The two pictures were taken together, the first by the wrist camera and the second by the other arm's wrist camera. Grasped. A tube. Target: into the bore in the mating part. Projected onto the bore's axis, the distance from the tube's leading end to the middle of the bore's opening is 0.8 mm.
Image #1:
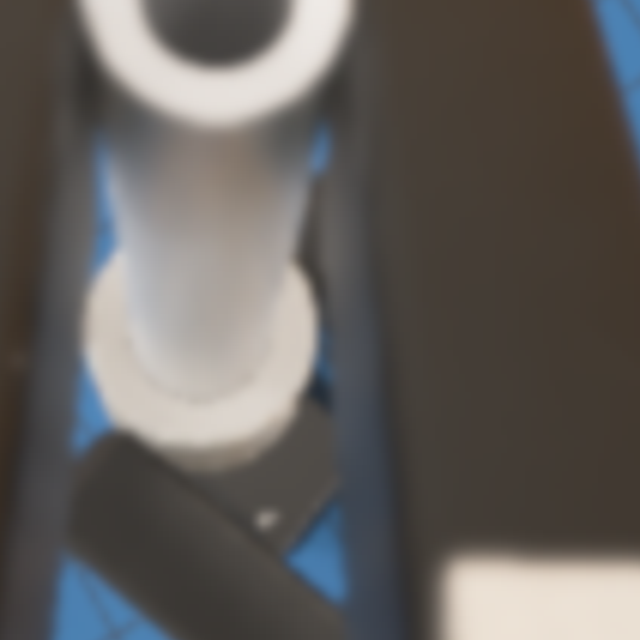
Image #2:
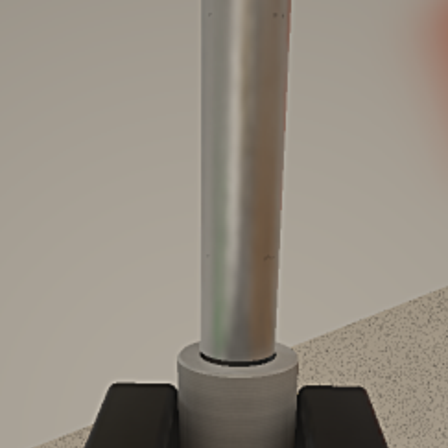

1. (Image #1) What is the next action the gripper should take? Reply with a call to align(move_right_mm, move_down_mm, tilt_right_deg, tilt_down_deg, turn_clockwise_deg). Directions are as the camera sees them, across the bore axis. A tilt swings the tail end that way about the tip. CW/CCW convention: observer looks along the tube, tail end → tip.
align(0.0, -0.1, 0, 0, 0)
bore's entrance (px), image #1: (200, 329)
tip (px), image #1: (200, 329)
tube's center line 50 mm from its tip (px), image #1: (207, 202)
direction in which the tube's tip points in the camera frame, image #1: [0.00, 0.28, 0.96]
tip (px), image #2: (237, 349)
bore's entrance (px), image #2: (238, 354)
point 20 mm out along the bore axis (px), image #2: (240, 211)
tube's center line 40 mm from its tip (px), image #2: (245, 33)
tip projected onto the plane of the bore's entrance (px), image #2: (237, 354)
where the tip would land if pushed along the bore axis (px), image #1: (200, 330)
